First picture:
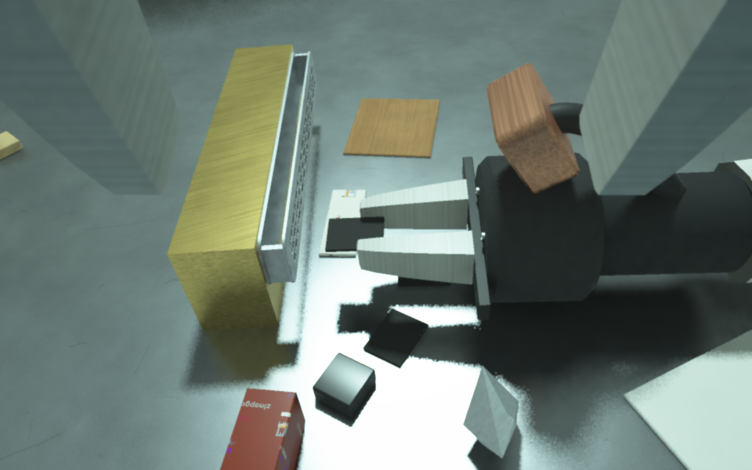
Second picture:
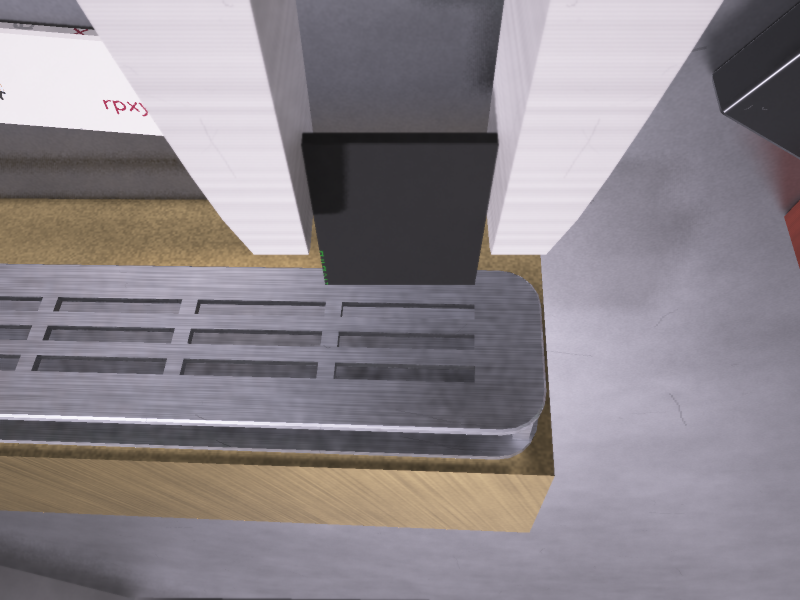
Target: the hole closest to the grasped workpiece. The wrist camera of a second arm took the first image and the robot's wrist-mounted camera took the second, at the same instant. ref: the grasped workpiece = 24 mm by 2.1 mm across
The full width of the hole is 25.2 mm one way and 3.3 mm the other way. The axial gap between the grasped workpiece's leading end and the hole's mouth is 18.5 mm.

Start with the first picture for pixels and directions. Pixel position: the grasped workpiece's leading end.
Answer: (327, 235)
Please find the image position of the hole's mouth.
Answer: (294, 235)
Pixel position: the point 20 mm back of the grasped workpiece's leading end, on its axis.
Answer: (362, 233)
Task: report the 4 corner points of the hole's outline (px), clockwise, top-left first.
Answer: (295, 218), (296, 222), (292, 254), (291, 249)
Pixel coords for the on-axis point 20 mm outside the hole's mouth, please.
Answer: (329, 233)
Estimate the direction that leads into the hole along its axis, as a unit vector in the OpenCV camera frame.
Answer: [-1.00, 0.07, 0.03]
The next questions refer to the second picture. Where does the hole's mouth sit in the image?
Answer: (405, 340)
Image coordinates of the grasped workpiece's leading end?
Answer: (400, 280)
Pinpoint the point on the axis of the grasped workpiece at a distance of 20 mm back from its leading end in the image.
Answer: (400, 200)
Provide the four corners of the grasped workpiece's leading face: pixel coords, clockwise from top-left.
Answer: (326, 275), (473, 275), (474, 285), (325, 285)
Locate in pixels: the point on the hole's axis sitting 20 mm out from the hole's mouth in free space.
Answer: (399, 281)
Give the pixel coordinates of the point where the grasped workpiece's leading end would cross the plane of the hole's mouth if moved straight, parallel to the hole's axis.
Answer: (405, 335)
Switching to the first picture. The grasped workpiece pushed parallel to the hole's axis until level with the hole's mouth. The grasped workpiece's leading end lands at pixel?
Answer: (294, 237)
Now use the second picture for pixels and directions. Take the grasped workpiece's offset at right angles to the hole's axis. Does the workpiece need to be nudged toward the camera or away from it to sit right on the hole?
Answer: Toward it
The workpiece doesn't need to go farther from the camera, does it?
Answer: No, it doesn't.
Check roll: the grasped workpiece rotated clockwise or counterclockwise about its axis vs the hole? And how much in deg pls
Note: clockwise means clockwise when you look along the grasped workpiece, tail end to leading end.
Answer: 3 degrees counterclockwise
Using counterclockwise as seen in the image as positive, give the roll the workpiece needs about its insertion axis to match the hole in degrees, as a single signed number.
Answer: -3
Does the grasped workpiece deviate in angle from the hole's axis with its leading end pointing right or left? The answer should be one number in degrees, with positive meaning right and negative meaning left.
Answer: -3
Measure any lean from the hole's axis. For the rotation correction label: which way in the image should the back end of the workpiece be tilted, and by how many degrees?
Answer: Left, 3°
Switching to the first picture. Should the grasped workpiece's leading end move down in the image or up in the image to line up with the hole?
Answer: up
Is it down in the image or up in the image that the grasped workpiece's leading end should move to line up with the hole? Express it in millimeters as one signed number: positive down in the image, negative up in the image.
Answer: -0.8
